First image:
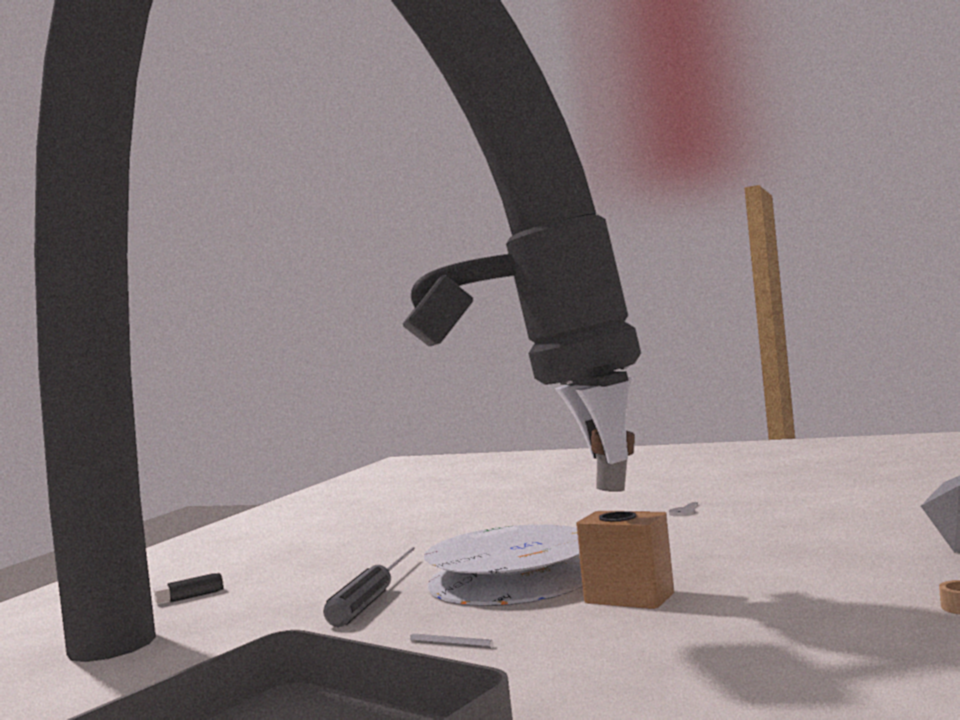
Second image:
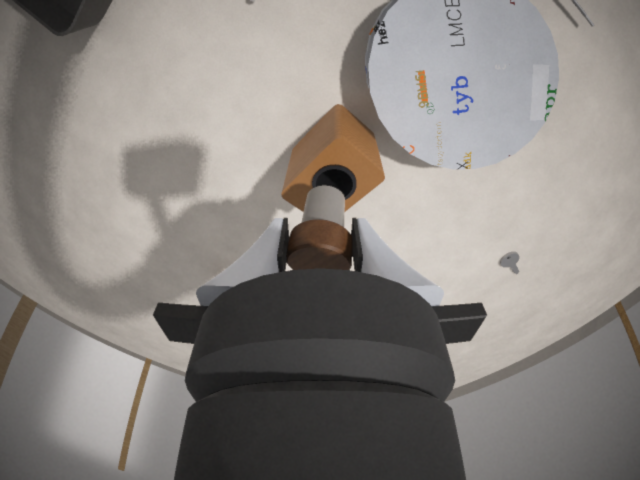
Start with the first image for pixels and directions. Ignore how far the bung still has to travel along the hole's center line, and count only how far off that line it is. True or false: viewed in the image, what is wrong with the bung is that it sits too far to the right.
False

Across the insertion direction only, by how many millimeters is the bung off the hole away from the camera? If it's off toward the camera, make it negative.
-5.0 mm

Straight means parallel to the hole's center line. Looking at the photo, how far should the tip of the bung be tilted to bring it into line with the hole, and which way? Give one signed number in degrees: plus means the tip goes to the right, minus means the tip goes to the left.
8.9°
